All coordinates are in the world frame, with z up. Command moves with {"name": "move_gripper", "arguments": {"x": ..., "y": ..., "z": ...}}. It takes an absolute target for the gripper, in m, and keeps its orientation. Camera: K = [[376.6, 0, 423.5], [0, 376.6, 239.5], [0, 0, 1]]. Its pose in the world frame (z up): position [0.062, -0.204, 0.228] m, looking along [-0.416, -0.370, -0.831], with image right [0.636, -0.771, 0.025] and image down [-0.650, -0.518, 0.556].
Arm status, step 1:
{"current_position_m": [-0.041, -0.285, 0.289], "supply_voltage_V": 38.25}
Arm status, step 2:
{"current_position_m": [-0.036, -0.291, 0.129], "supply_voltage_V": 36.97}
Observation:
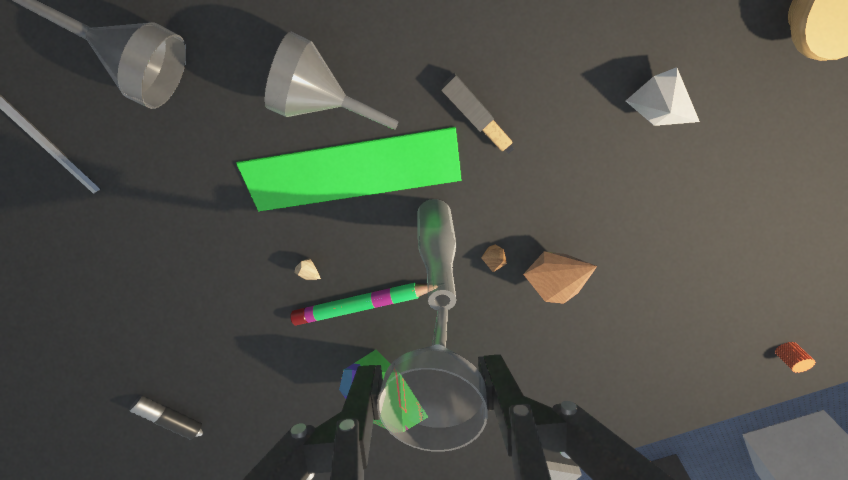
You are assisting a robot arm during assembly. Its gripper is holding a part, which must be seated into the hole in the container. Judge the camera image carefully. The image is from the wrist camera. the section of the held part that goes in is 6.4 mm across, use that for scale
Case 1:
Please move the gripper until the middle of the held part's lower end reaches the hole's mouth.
{"name": "move_gripper", "arguments": {"x": -0.031, "y": -0.286, "z": 0.128}}

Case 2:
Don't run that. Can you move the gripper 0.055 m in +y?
{"name": "move_gripper", "arguments": {"x": -0.036, "y": -0.236, "z": 0.129}}

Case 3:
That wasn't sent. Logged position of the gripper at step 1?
[-0.041, -0.285, 0.289]
